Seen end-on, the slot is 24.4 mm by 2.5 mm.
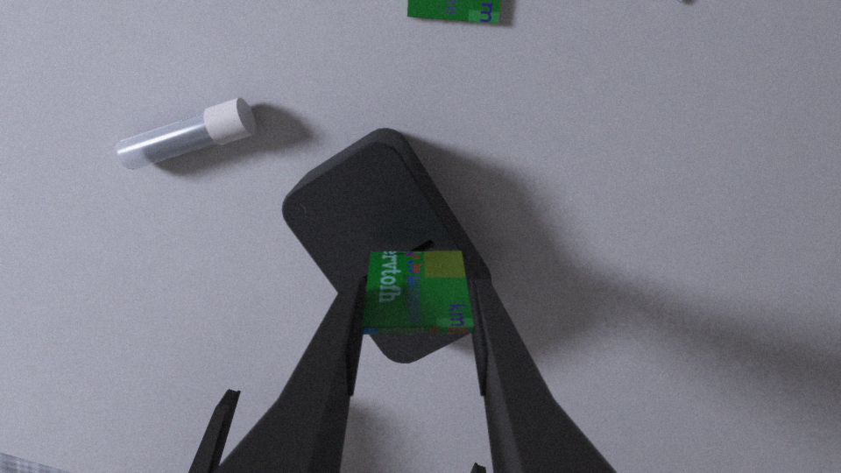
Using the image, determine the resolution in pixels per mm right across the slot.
3.6

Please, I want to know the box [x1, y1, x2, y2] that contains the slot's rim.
[356, 238, 435, 287]

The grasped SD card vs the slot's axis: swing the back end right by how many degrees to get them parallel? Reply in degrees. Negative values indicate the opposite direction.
-5.3

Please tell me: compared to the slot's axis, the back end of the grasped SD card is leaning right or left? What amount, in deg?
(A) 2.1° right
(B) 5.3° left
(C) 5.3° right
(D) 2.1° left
C

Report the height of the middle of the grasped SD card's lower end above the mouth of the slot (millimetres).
3.7 mm

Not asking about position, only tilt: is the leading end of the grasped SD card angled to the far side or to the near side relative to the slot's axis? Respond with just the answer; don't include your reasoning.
Near side

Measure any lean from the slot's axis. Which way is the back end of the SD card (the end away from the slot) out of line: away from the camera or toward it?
Away from the camera

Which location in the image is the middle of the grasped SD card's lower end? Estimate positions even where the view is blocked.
(416,254)

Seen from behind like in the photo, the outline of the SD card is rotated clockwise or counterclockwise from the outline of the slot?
clockwise

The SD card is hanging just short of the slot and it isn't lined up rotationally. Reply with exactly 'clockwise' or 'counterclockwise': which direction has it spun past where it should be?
clockwise

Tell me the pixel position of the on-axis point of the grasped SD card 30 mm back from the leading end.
(417,324)

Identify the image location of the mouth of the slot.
(395,263)

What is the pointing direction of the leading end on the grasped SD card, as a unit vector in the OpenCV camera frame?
[-0.02, -0.49, 0.87]

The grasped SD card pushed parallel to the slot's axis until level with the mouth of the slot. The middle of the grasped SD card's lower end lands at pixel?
(416,248)

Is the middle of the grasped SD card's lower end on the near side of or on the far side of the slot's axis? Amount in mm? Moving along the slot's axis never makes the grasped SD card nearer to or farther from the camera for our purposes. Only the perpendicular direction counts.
Near side, 5.5 mm

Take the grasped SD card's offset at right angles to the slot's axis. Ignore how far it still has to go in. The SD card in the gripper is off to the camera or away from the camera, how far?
To the camera, 5.5 mm.
